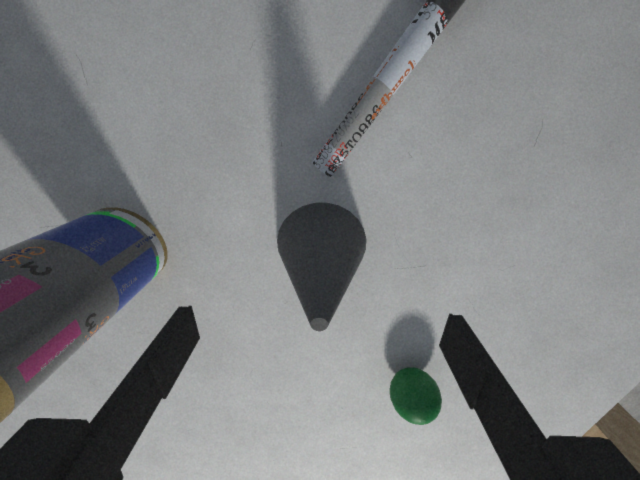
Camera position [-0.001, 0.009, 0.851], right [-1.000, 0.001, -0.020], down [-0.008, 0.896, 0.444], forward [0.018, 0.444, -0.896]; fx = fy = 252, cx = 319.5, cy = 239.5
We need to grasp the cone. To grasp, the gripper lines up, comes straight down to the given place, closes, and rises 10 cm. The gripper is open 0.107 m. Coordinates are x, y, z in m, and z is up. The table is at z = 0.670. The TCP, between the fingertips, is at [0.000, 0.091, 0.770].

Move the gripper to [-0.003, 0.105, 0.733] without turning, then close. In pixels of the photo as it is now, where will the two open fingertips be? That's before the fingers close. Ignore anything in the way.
[236, 294] and [418, 299]

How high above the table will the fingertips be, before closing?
0.063 m

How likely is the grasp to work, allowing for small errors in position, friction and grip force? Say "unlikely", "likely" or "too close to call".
likely
